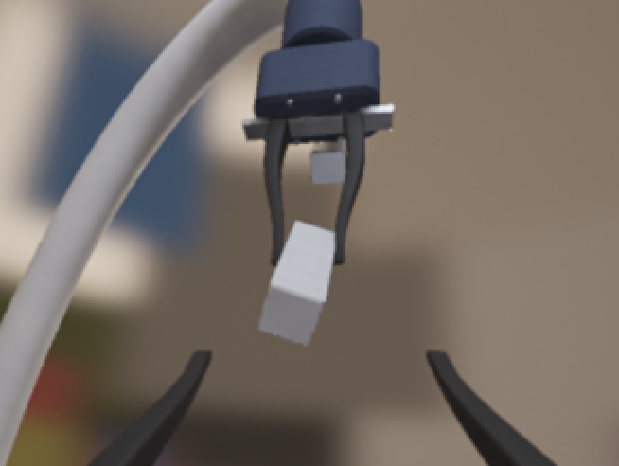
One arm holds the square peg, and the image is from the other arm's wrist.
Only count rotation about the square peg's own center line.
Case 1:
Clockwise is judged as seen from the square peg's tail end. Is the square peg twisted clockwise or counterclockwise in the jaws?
counterclockwise
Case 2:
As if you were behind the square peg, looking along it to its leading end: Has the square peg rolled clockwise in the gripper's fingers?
no
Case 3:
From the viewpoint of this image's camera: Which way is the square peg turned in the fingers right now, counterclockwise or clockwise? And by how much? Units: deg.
clockwise, 22 degrees
